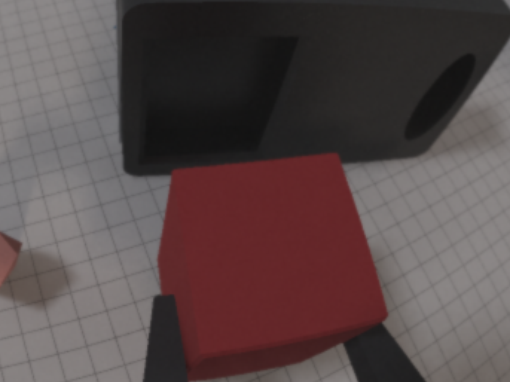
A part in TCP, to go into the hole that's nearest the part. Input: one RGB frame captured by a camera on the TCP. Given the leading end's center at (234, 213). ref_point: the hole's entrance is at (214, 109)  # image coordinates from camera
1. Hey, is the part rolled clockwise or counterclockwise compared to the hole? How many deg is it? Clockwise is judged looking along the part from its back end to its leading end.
0 degrees
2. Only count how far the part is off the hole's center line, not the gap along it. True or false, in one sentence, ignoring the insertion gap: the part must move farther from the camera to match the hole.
True, it must move farther from the camera.
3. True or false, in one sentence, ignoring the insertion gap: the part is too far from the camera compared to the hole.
False, it is not too far from the camera.
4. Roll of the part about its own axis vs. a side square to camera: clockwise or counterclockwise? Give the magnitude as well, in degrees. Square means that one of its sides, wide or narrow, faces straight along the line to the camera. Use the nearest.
16 degrees clockwise
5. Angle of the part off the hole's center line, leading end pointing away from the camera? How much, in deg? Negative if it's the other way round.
-1
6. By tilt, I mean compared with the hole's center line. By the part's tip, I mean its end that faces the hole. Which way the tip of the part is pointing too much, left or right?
It points too much to the left.
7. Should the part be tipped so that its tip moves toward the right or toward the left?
Its tip should move toward the right.
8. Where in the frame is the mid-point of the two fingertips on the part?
(252, 293)
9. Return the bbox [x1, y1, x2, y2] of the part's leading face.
[159, 152, 332, 256]
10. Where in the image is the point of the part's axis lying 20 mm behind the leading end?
(250, 288)
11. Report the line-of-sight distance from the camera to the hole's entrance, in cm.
14.3 cm
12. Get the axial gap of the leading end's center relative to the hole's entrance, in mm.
34
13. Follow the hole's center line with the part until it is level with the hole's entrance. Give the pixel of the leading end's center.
(215, 106)
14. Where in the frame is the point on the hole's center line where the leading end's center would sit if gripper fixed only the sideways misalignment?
(233, 215)
